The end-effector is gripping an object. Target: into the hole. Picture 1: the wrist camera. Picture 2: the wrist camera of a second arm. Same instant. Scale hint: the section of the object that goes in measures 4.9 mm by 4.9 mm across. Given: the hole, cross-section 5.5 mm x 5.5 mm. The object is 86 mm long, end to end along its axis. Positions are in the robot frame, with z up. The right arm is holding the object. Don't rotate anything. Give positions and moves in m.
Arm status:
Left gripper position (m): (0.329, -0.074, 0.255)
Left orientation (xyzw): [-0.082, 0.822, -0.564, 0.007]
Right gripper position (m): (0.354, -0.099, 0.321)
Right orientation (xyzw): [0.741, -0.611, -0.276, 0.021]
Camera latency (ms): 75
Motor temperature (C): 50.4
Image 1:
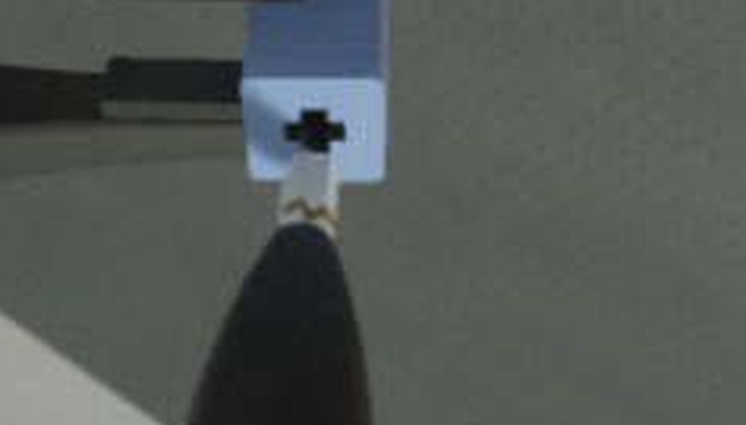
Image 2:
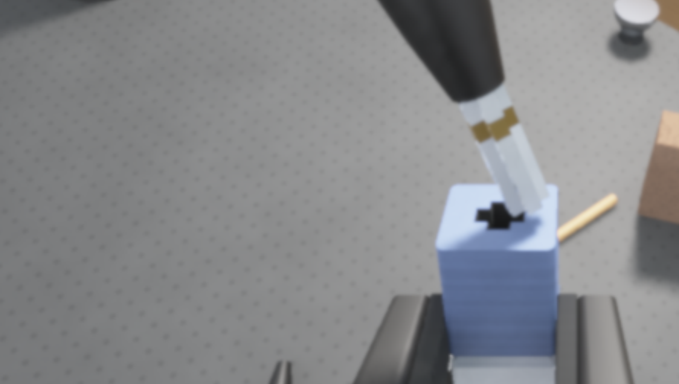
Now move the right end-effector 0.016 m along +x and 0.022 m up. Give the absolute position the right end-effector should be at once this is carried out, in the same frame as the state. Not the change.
(0.370, -0.099, 0.343)
